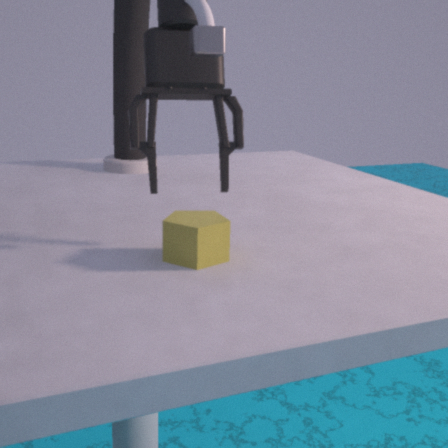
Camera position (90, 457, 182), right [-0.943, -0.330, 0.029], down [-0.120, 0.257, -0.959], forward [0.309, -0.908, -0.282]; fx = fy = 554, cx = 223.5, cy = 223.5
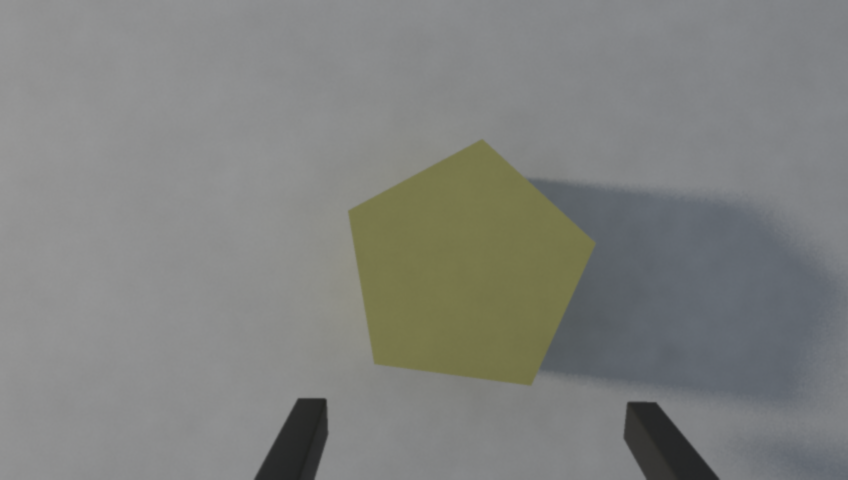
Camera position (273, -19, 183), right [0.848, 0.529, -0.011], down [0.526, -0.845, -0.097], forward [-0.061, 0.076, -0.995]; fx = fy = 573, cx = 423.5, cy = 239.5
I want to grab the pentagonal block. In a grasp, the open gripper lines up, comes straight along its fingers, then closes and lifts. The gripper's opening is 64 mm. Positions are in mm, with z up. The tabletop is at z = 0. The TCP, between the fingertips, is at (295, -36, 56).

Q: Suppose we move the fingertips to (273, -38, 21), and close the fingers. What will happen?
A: A finger hits the pentagonal block on the way in.
